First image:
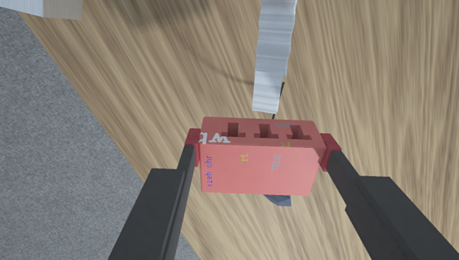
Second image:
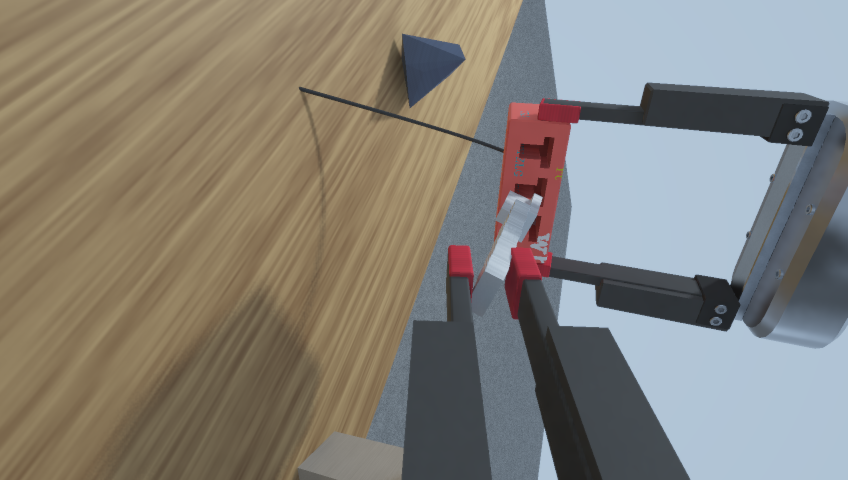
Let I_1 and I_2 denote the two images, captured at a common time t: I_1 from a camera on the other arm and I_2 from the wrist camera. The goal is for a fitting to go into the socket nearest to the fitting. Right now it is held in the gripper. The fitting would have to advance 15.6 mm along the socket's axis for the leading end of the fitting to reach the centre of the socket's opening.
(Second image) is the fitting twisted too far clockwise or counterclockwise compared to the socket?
clockwise
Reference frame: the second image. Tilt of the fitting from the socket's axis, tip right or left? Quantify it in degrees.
right, 9.1 degrees
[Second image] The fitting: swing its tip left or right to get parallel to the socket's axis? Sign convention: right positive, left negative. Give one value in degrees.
-9.1
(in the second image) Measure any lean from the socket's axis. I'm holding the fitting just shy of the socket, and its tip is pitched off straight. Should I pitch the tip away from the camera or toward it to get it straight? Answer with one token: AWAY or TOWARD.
TOWARD
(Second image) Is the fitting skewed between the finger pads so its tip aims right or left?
right
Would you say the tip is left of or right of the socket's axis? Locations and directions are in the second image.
left
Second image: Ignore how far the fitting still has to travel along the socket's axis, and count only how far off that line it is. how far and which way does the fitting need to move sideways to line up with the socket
4.8 mm right
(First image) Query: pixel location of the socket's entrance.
(265, 130)
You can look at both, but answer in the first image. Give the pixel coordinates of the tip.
(266, 108)
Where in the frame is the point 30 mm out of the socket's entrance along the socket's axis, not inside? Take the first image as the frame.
(271, 92)
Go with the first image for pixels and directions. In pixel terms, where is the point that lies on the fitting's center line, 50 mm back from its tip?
(275, 27)
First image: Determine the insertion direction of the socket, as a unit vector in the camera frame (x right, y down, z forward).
[-0.04, 0.81, 0.59]
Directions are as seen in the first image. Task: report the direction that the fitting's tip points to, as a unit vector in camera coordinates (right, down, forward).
[-0.04, 0.89, 0.45]
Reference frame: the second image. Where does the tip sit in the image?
(521, 202)
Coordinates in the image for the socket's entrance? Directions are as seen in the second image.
(529, 191)
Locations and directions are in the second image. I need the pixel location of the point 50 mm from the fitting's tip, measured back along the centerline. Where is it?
(504, 243)
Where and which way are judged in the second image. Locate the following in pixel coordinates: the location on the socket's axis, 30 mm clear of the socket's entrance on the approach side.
(531, 213)
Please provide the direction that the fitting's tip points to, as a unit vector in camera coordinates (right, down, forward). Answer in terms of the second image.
[0.34, -0.43, 0.84]
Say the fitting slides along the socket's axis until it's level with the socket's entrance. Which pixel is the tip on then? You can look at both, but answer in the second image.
(520, 192)
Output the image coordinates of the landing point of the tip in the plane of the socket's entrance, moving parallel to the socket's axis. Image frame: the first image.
(263, 126)
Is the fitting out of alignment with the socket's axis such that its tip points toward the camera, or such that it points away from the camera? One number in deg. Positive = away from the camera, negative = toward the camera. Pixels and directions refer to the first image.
-9.2
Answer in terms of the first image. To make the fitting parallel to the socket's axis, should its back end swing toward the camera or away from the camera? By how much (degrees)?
toward, 9.2 degrees
